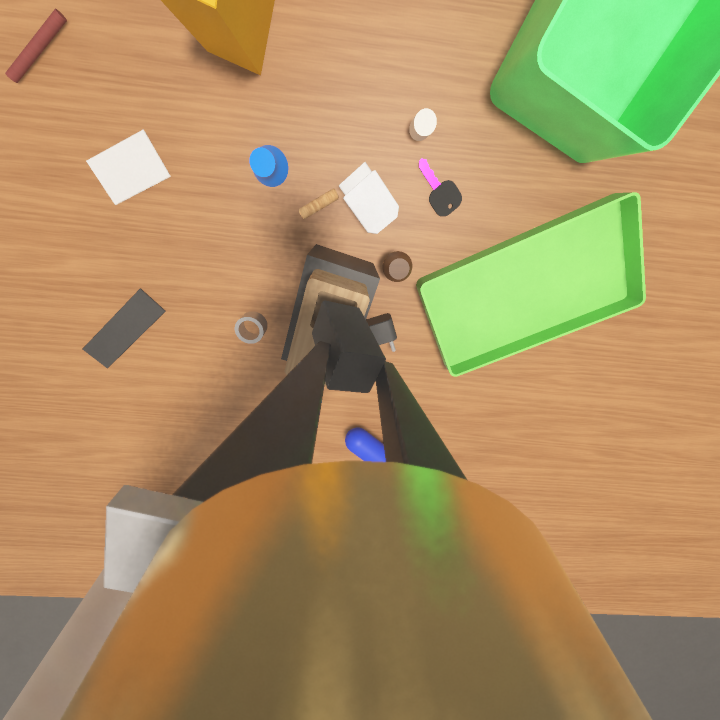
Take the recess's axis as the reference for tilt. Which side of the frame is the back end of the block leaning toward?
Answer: Right
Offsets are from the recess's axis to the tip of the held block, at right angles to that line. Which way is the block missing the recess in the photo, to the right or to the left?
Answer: It's missing it to the right.
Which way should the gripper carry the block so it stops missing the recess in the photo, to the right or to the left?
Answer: It should carry it to the left.
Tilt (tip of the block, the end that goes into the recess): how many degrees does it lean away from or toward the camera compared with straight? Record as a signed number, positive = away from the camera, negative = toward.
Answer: -12°
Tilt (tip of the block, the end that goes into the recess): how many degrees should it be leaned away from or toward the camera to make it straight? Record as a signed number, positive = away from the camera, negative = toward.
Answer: 12°
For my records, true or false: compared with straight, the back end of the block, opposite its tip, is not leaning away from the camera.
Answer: False
